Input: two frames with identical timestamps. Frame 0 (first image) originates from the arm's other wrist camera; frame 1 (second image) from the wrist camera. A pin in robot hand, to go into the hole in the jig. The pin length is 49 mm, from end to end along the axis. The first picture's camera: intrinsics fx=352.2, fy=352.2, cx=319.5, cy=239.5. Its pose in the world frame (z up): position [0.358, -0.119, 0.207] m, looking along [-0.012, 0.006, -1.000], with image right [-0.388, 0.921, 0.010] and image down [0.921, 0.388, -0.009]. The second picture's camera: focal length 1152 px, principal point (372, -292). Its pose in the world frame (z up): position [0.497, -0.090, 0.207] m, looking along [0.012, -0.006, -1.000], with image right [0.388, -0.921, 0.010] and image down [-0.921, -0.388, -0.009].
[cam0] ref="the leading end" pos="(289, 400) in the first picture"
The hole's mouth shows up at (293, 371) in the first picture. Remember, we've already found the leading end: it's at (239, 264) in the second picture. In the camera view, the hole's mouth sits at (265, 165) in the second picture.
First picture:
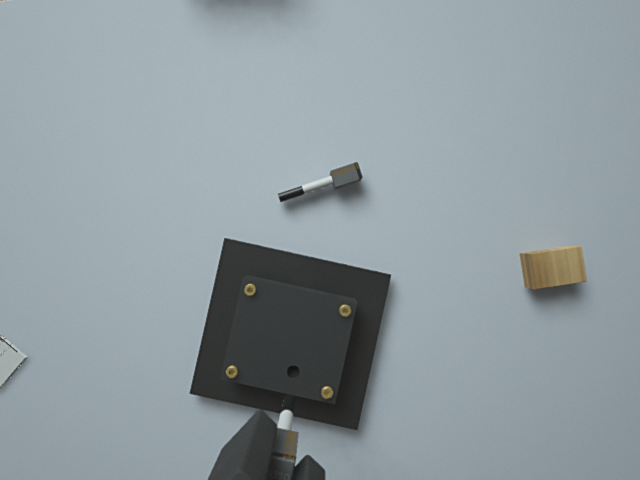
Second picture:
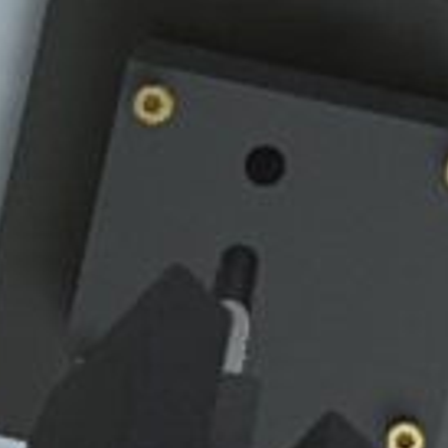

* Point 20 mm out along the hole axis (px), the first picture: (290, 387)
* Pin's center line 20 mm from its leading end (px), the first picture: (285, 423)
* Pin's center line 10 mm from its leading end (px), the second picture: (231, 302)
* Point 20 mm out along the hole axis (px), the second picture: (253, 219)
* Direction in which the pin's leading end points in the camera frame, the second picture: [-0.01, 0.01, 1.00]
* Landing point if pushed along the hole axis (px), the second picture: (261, 165)
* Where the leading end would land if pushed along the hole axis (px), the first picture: (294, 371)
